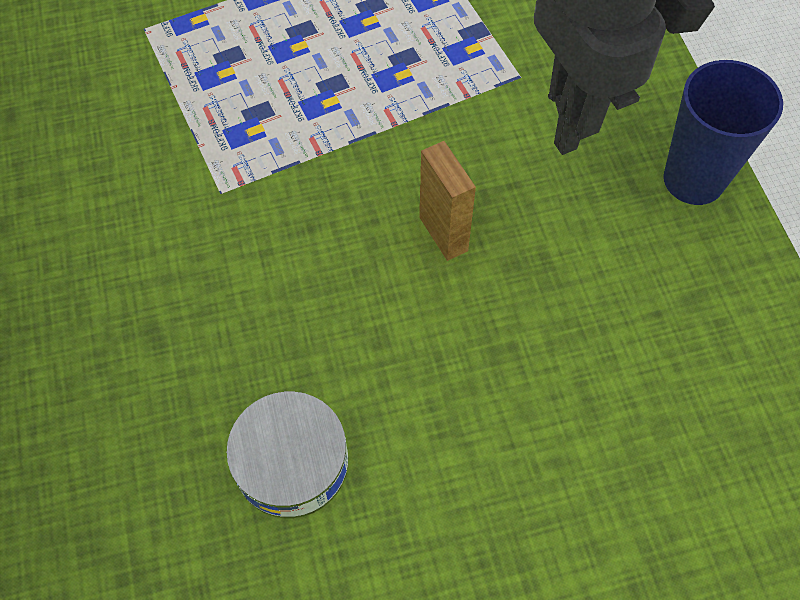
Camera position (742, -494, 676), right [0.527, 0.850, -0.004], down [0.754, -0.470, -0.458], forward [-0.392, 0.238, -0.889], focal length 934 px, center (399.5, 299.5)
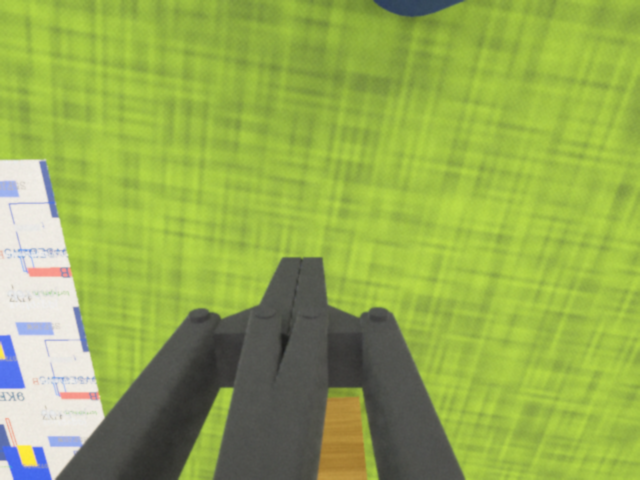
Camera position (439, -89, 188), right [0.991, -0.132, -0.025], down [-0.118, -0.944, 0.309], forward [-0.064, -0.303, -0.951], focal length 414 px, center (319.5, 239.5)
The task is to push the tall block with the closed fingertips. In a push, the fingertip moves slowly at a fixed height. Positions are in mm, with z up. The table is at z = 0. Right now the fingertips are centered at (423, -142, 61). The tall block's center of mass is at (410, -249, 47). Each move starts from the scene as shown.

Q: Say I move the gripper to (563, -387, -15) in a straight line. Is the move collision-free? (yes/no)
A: no

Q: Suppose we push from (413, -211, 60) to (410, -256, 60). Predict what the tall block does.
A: It starts to tip over.
